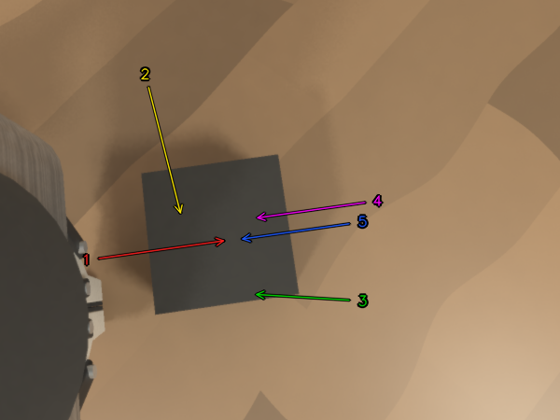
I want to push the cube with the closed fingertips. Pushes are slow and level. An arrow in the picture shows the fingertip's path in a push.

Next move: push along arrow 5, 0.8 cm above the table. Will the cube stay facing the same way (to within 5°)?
Yes.
